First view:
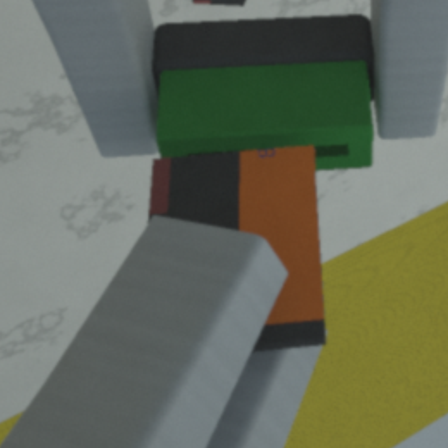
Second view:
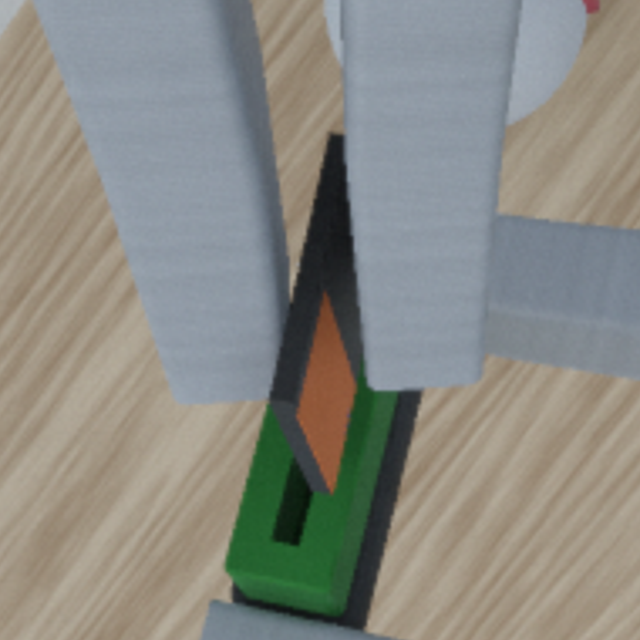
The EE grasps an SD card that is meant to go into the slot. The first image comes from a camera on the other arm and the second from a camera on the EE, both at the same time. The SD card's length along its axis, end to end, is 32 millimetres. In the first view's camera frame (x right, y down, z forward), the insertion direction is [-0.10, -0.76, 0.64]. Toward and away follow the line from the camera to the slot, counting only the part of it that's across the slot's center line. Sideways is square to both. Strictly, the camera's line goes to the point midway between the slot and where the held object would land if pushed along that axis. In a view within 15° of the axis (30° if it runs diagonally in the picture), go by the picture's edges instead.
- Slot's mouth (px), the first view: (267, 154)
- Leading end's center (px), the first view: (234, 155)
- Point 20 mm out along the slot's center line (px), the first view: (270, 266)
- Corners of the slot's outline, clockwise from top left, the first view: (184, 153), (348, 144), (348, 155), (187, 165)
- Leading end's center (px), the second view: (347, 376)
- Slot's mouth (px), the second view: (316, 422)
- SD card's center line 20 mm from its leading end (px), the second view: (326, 311)
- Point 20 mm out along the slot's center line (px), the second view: (291, 363)
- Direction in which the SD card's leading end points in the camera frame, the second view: [-0.01, 0.31, 0.95]
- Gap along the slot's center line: 1 mm
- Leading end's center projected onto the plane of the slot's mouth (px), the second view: (349, 380)
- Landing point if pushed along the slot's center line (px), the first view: (234, 148)
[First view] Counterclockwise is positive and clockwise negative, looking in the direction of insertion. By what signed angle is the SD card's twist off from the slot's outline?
+2°
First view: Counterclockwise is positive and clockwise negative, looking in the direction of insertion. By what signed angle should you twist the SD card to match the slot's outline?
-2°
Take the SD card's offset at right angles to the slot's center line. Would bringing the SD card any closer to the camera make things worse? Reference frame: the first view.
Yes
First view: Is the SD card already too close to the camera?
Yes
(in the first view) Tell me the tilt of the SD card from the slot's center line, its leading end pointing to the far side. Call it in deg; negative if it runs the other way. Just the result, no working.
0
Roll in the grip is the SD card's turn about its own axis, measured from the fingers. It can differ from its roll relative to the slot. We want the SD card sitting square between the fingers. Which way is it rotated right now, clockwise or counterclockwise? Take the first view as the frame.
Right now it's rotated clockwise, by 15°.
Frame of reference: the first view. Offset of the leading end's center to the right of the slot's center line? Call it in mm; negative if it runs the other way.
-5
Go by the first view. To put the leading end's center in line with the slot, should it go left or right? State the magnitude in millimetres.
5 mm right
